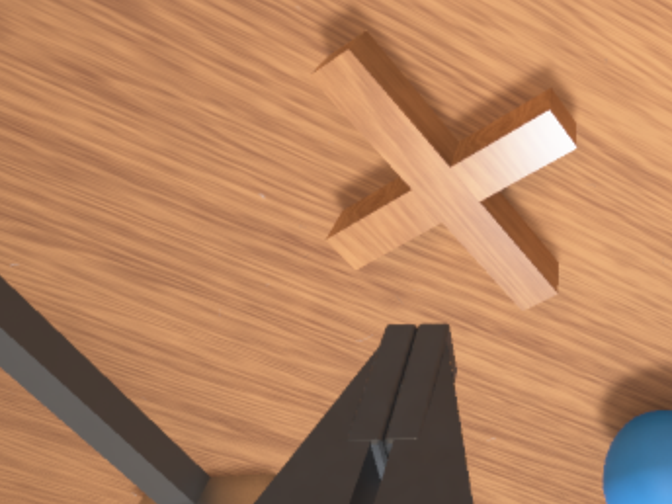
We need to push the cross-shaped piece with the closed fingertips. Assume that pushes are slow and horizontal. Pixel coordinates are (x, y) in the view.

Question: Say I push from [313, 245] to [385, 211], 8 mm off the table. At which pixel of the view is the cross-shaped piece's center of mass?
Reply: [450, 181]

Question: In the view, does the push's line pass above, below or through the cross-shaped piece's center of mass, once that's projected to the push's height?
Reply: Through it

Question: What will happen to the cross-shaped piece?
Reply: It slides along with almost no turn.
